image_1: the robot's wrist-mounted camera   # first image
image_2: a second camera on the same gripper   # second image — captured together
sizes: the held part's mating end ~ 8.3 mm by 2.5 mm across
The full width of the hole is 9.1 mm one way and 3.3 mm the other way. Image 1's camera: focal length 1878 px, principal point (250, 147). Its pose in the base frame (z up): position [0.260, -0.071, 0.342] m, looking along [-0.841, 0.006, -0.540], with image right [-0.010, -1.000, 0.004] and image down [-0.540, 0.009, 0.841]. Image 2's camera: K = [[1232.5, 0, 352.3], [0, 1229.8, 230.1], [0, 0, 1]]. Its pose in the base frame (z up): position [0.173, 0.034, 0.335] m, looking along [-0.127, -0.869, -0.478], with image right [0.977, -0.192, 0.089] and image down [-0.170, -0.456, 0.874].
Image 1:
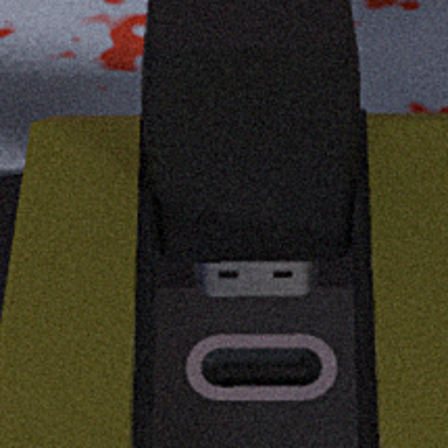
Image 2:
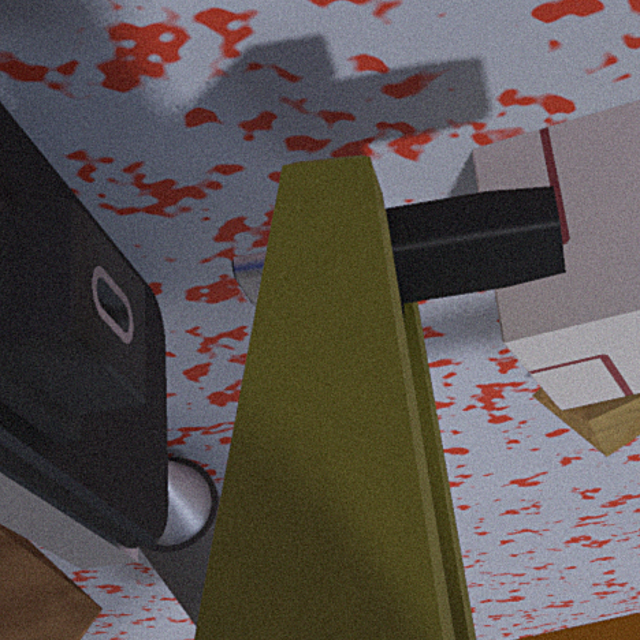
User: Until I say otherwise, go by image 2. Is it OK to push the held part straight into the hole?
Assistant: Yes. It's lined up and straight, so guide it straight in.
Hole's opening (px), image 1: (261, 367)
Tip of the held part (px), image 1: (256, 281)
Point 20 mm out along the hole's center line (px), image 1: (260, 233)
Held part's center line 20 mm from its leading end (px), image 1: (251, 122)
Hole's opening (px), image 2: (113, 305)
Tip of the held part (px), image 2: (243, 282)
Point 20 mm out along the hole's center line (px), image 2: (309, 272)
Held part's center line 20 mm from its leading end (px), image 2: (445, 249)
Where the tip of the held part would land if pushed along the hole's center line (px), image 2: (111, 304)
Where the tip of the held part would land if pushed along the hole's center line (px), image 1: (257, 367)

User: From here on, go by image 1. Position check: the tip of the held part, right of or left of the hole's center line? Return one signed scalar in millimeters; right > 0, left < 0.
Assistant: -0.3
